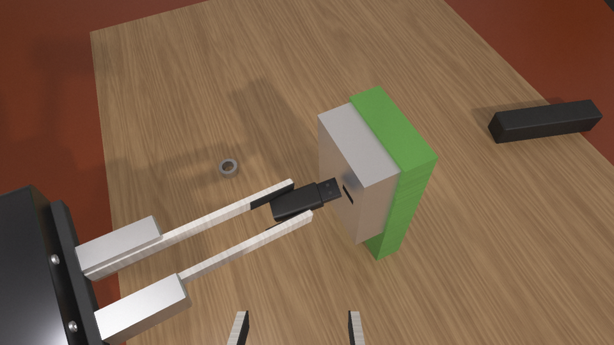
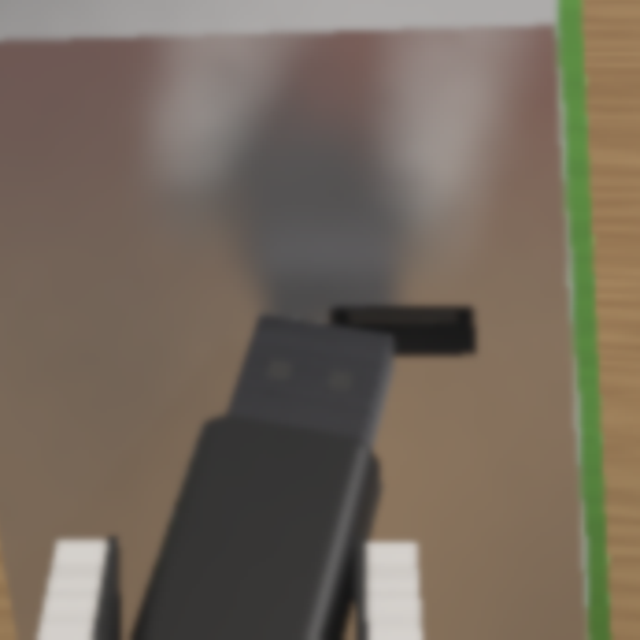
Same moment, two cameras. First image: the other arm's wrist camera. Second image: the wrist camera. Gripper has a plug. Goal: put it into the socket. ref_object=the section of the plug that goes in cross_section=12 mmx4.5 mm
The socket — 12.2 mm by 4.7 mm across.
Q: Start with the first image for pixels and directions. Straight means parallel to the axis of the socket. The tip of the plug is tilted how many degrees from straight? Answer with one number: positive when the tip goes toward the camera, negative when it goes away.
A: +16°
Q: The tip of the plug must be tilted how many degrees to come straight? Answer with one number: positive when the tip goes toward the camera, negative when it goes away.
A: -16°
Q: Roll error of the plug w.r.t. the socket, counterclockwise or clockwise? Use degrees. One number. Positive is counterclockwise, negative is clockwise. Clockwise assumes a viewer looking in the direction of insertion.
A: -4
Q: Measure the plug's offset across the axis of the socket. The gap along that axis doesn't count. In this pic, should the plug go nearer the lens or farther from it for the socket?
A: Nearer
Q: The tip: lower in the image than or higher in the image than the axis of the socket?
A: higher
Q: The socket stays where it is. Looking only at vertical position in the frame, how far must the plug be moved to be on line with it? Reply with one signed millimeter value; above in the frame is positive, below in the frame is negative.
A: -6 mm
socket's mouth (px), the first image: (347, 194)
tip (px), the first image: (338, 186)
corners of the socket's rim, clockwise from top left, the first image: (343, 184), (353, 200), (352, 204), (342, 188)
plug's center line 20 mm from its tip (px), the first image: (307, 198)
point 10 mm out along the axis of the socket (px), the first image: (332, 201)
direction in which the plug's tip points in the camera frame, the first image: [0.93, -0.36, -0.09]
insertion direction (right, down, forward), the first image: [0.90, -0.38, 0.19]
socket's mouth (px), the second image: (403, 330)
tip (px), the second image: (327, 338)
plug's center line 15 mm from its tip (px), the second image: (283, 485)
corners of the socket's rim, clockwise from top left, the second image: (331, 309), (471, 307), (474, 352), (336, 353)
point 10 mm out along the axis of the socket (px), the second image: (396, 406)
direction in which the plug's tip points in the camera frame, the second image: [0.25, -0.58, 0.77]
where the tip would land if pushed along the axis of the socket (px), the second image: (330, 317)
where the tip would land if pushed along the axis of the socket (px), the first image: (342, 184)
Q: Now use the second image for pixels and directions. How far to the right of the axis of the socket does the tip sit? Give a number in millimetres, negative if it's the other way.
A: -6
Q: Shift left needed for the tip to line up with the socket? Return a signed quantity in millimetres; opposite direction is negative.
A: -6
